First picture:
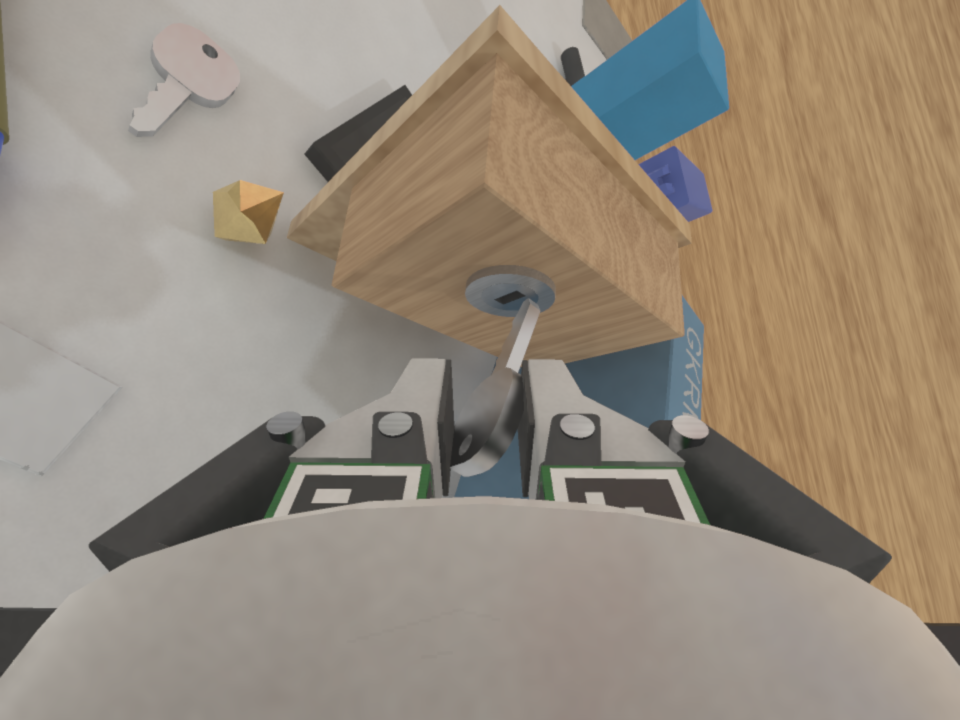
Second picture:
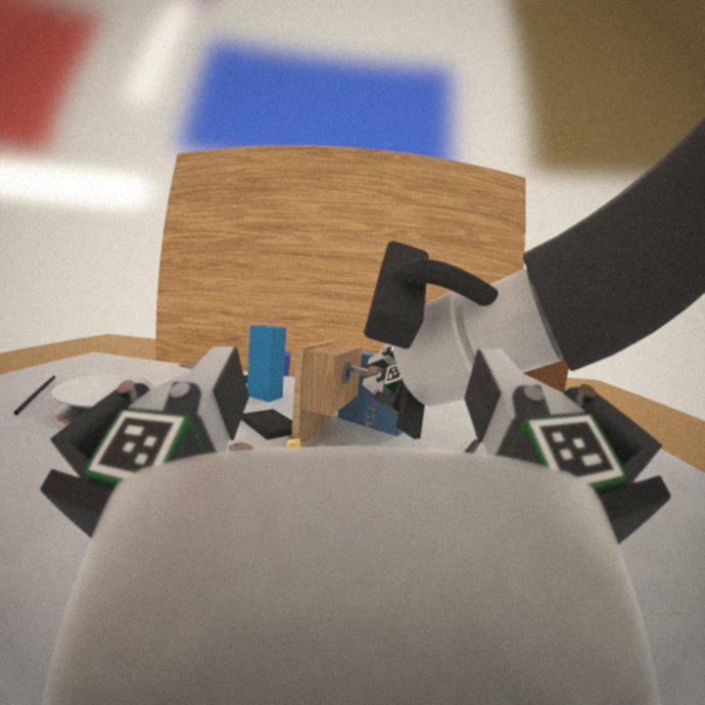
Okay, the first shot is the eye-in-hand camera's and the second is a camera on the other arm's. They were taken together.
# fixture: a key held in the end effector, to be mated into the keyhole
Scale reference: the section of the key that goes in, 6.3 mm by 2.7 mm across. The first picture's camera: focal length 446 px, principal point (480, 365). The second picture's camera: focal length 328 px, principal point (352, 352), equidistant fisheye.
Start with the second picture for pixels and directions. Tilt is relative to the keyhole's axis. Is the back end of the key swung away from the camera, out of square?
No
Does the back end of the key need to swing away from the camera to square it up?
Yes
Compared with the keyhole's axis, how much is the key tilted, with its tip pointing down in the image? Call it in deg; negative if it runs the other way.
-5
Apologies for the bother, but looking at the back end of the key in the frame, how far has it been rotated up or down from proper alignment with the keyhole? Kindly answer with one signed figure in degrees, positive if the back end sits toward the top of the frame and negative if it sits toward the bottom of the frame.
-5°
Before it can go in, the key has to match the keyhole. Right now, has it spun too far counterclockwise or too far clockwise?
counterclockwise
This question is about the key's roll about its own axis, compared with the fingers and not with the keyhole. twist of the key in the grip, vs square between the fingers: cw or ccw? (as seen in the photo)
cw
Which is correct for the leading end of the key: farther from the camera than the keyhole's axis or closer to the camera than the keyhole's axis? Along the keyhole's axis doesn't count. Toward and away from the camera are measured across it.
farther
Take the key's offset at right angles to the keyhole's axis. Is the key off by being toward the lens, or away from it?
Away from the lens, 2 mm.
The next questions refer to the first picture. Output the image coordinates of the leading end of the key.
(530, 303)
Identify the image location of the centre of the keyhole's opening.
(509, 297)
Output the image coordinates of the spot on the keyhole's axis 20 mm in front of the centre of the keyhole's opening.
(503, 386)
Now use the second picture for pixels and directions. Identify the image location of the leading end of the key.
(350, 368)
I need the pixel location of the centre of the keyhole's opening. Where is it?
(347, 373)
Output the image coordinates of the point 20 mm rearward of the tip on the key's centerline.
(369, 373)
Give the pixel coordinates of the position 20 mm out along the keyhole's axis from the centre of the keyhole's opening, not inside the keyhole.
(370, 376)
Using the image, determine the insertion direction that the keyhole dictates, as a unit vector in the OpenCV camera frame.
[-0.94, -0.13, 0.30]
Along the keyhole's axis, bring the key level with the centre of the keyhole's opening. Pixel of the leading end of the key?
(349, 368)
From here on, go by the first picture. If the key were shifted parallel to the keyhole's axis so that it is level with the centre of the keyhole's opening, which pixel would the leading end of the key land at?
(530, 298)
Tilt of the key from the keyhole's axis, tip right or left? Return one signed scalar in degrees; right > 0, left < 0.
14
